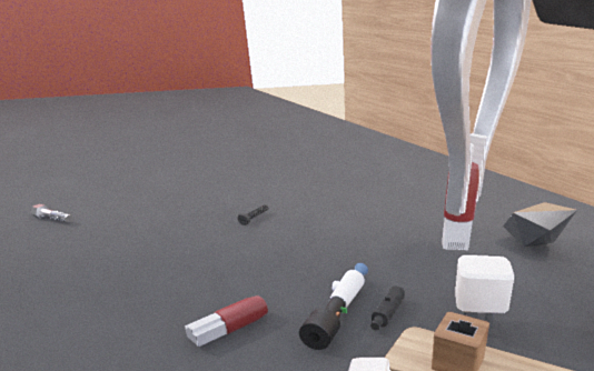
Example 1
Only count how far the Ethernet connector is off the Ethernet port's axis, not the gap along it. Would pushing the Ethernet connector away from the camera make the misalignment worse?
Yes

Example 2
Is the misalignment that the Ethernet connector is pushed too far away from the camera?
Yes

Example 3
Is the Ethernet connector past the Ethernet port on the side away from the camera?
Yes

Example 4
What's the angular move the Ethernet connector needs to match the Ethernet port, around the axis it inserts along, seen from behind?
25 degrees clockwise

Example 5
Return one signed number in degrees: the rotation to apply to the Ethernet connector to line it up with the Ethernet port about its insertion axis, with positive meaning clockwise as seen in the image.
25

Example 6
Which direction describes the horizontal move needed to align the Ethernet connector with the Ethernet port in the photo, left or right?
Right

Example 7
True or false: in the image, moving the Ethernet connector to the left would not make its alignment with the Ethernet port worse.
False

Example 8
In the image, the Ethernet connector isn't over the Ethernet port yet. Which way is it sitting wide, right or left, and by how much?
Left, 7 mm
